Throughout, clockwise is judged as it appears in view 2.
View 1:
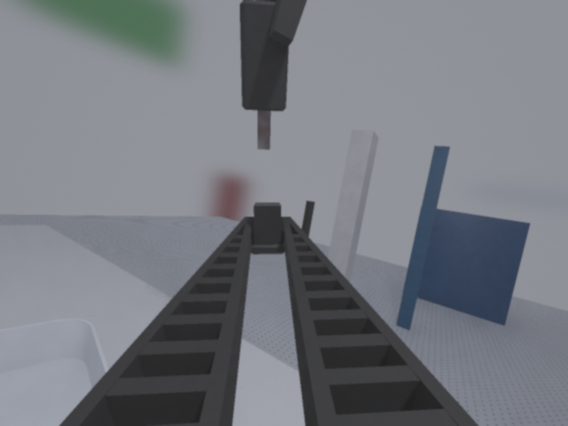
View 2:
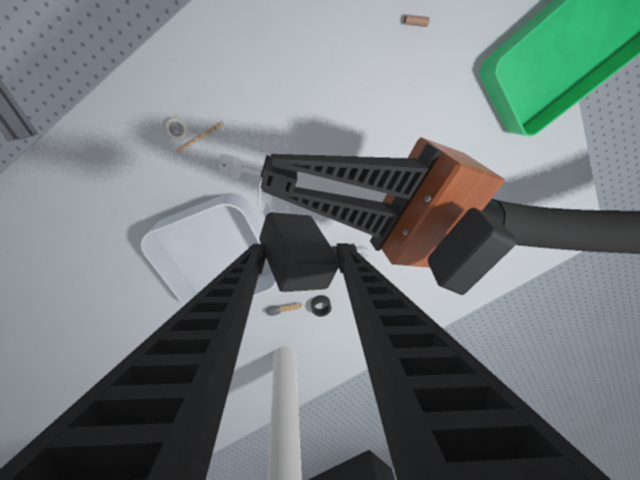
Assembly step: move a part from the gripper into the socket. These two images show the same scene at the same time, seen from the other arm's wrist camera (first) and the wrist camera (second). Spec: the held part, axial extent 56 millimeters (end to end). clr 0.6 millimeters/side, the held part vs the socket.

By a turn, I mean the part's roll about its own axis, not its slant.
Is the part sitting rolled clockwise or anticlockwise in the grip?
clockwise
